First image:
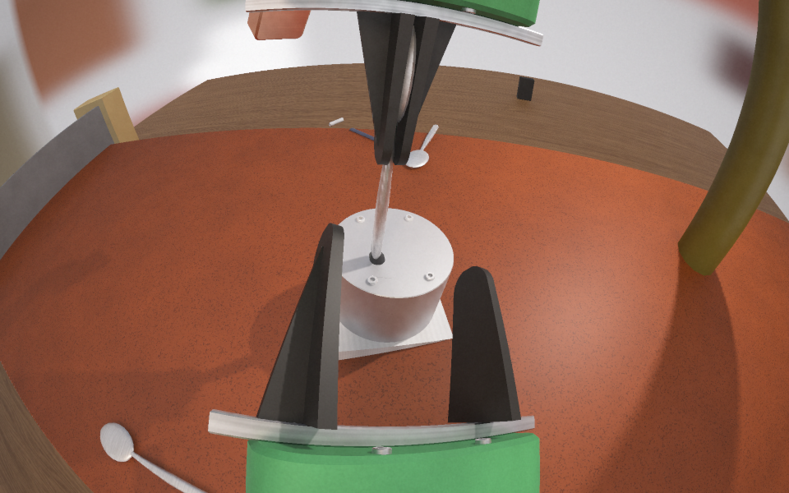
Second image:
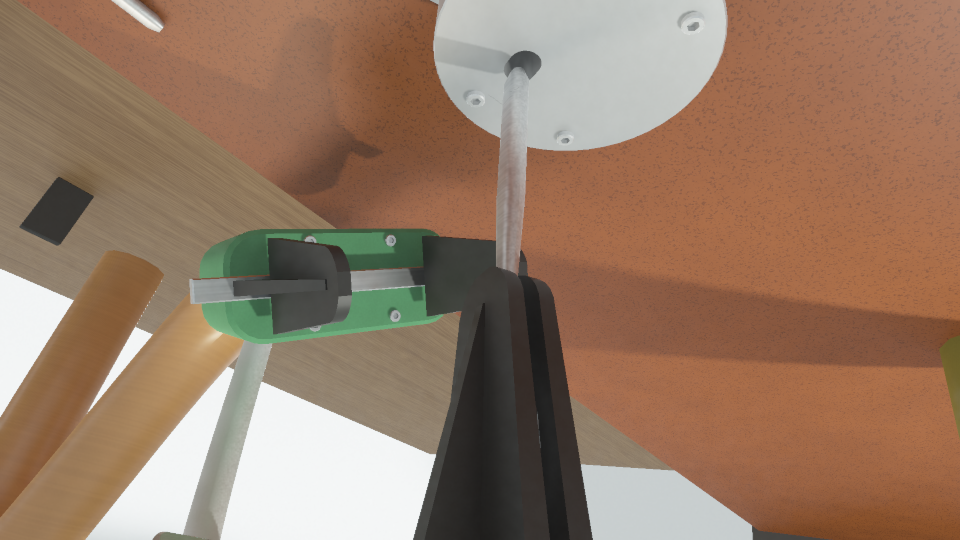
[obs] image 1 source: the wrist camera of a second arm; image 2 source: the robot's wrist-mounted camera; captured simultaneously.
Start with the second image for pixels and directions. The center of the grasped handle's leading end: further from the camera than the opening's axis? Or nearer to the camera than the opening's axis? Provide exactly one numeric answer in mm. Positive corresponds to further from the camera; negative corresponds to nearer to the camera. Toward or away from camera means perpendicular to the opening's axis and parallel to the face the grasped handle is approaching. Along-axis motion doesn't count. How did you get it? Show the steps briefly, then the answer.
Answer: The second image: leading end at [516, 73], opening at [522, 66]
The first image: leading end at [375, 255], opening at [376, 257]
Let g be the gap along the axis, d the offset away from the second image's camera, and s the offset to the right in the second image
s ≈ -1.5 mm
In the second image it looks 1.7 mm out along the axis: 0.69 g + 0.72 d = 1.7
In the first image it looks 0.8 mm out along the axis: 0.69 g - 0.5 d + 0.51 s = 0.8
Solving: g = 2.3 mm, d = 0.1 mm
So: 0.1
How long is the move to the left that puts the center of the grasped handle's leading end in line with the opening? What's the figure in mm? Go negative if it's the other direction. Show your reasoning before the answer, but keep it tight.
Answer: Leading end at [516, 73], opening at [522, 66]
Gap along the axis ≈ 2.3 mm
Pushed straight in, it lands at [517, 67]
Its miss has a component of 5.4 px to the left
Scale that way ≈ 3.68 px/mm
Offset = 5.4 / 3.68 = 1.5 mm
So: -1.5
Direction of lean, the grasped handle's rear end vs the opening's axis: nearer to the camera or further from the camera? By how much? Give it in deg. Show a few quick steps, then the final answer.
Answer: Leading end at [516, 73]
50 mm back along its center line: [508, 235]
If it were straight, that would be at [509, 235]
The difference has a component of 0.1 px further from the camera
At about 2.11 px/mm, that's 0.1 / 2.11 = 0.0 mm
Its rear end leans asin(0.0 / 50) = 0° that way
So: 0 degrees
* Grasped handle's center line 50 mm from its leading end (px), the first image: [385, 180]
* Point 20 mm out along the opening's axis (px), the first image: [380, 231]
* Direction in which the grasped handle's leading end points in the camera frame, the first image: [-0.13, 0.71, 0.69]
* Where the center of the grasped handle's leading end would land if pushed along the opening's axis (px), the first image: [375, 258]
